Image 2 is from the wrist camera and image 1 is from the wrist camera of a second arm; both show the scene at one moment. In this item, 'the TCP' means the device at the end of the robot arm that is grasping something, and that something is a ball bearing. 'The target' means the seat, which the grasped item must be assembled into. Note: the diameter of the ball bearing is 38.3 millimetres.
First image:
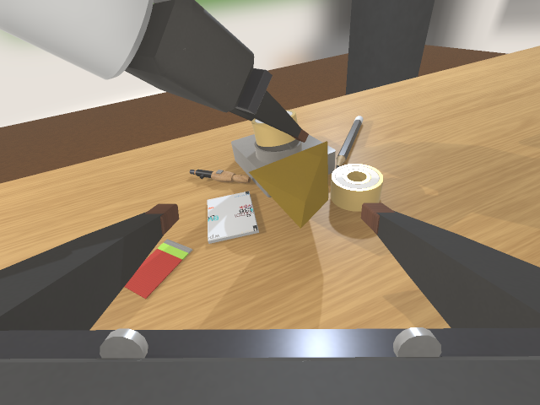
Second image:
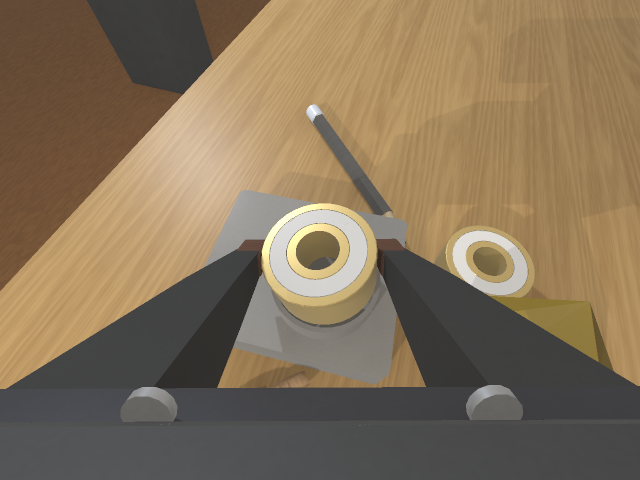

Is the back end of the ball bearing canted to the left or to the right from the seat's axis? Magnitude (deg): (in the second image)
8° left

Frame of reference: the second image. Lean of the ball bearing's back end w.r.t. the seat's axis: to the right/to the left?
left

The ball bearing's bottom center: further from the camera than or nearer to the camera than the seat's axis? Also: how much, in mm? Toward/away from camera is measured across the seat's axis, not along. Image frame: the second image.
0.0 mm

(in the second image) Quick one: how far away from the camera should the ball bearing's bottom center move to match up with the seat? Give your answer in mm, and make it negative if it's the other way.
0.0
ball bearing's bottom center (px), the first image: [277, 138]
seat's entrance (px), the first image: [277, 141]
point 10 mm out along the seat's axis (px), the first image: [276, 130]
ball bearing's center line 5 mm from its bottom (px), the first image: [276, 132]
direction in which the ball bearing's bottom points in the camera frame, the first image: [0.20, 0.83, 0.52]
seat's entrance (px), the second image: [325, 277]
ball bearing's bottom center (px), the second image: [325, 273]
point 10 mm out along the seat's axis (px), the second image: [325, 265]
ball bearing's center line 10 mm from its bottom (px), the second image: [321, 262]
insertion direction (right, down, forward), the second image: [0.00, 0.51, 0.86]
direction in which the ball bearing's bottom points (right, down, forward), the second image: [0.15, 0.51, 0.85]
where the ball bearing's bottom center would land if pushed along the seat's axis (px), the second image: [325, 277]
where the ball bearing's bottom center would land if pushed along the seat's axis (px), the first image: [277, 141]

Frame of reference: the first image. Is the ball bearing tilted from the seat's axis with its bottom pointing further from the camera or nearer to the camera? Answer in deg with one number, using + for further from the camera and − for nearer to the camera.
-7

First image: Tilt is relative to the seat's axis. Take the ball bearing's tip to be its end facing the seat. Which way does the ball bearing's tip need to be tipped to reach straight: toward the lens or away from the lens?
Away from the lens, by 7°.
